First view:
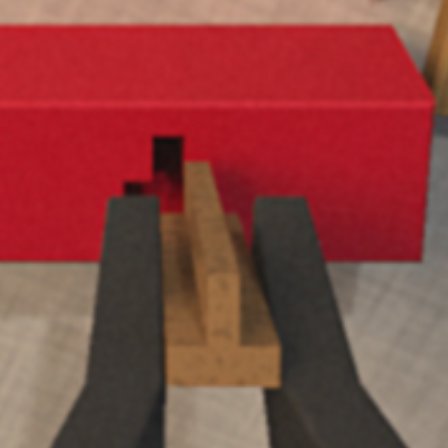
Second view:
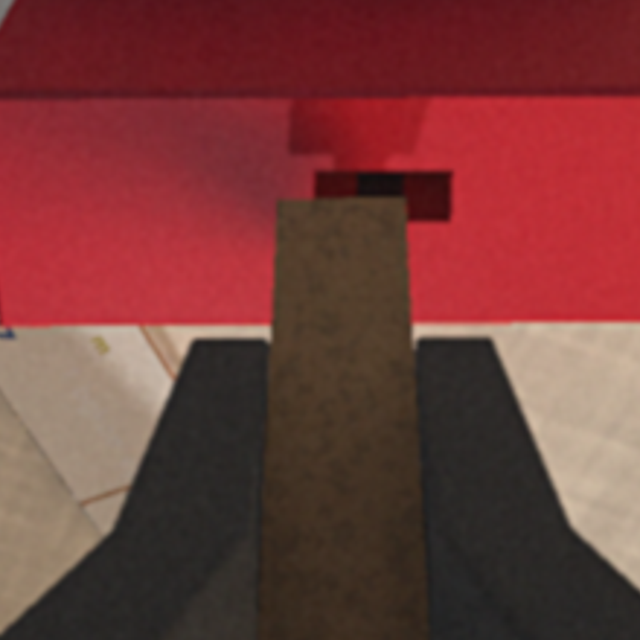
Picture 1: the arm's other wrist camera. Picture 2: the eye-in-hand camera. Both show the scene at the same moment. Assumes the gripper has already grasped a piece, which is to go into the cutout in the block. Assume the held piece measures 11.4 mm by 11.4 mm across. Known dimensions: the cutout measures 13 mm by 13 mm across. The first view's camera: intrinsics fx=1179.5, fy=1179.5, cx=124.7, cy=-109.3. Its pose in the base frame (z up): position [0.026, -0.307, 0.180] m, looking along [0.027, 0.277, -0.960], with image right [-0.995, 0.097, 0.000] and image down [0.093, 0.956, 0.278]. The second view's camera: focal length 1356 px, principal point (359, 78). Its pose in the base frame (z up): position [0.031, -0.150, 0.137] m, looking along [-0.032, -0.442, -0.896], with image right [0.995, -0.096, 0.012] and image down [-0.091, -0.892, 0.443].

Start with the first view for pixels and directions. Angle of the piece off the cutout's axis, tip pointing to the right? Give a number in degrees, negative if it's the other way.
-1
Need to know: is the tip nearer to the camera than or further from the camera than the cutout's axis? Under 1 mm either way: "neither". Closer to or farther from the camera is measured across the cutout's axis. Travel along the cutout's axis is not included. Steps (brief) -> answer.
The first view: tip at (196, 201), cutout at (168, 176)
The second view: tip at (341, 241), cutout at (382, 229)
Let g be the gap along the axis, d the offset away from the first view's camera, and s the offset to the right in the first view
s ≈ 3.7 mm
In the first view it looks 3.8 mm out along the axis: 0.5 g + 0.87 d - 0.02 s = 3.8
In the second view it looks 0.9 mm out along the axis: 0.54 g - 0.84 d + 0.03 s = 0.9
Solving: g = 4.4 mm, d = 1.9 mm
Final answer: Further
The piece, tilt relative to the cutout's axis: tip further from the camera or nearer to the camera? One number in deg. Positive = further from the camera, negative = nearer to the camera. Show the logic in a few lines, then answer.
If it were straight, the piece would be seen about 31° from end-on
It's seen about 16° from end-on
Its back end leans 31 - 16 = 15° nearer to the camera, so its tip points further from the camera
Final answer: 15
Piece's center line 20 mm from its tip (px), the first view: (206, 247)
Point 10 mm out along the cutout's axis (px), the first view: (170, 213)
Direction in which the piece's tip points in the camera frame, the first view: [0.00, -0.02, 1.00]
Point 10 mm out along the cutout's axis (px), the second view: (385, 291)
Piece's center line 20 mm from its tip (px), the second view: (342, 429)
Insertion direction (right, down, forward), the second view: [-0.01, -0.44, 0.90]
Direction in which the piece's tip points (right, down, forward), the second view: [-0.01, -0.66, 0.75]
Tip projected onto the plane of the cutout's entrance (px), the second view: (341, 216)
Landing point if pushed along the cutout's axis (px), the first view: (194, 185)
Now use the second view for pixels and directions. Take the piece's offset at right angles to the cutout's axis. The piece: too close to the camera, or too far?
Too close
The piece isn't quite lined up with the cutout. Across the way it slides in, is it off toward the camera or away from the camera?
toward
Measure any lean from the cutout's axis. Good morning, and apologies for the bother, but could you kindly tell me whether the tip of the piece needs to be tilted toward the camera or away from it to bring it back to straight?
Away
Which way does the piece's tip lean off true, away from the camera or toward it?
Toward
